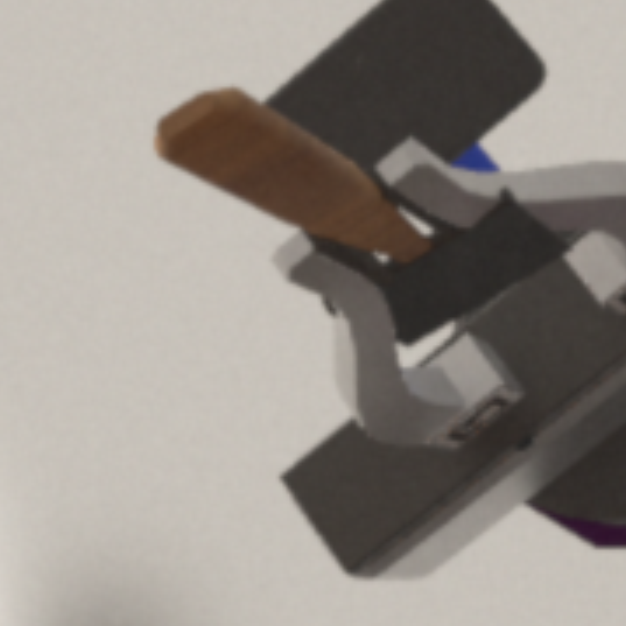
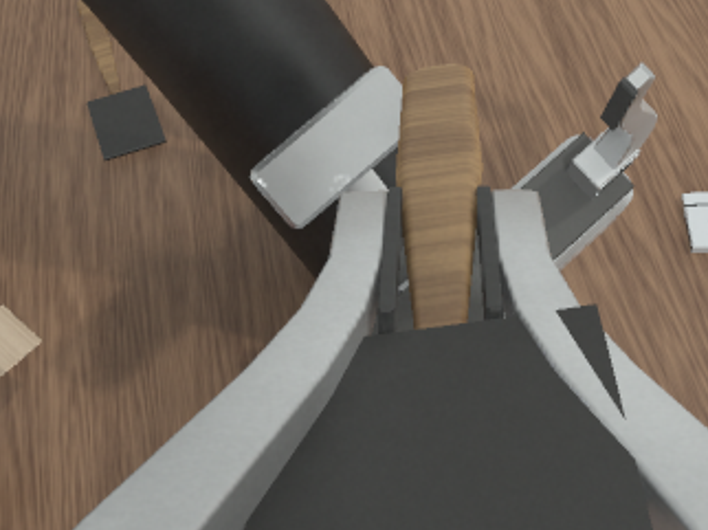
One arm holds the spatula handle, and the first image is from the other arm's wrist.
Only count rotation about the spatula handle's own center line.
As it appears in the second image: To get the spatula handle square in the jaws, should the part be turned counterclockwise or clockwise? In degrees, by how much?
clockwise, 8 degrees
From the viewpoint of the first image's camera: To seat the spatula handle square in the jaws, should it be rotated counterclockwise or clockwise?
counterclockwise
